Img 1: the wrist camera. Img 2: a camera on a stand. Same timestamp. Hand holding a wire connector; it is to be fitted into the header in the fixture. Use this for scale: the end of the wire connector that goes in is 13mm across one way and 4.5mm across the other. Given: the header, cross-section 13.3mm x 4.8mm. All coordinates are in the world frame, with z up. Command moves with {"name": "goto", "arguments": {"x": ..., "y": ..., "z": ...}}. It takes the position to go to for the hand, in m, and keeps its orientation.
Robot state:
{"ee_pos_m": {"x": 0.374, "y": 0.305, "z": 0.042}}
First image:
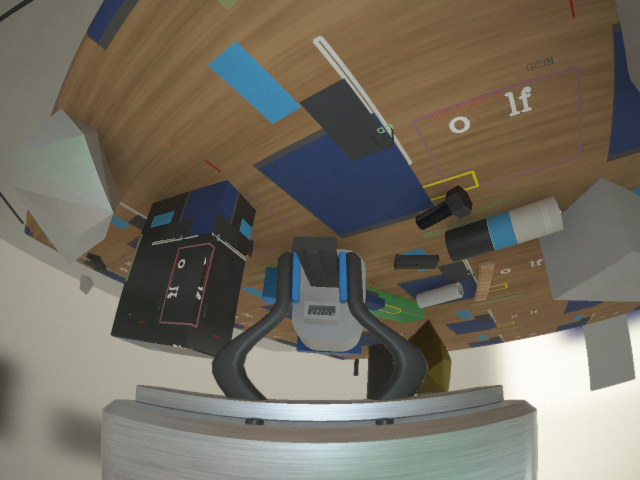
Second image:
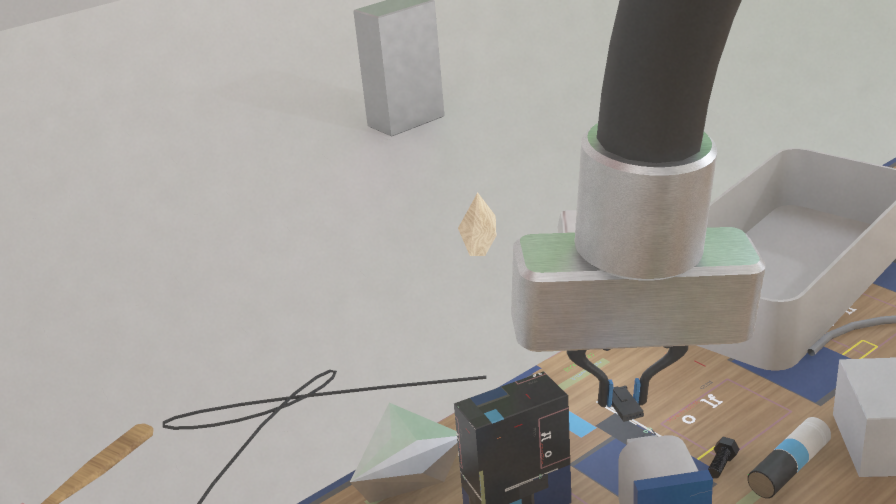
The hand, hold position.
{"name": "goto", "arguments": {"x": 0.374, "y": 0.305, "z": 0.042}}
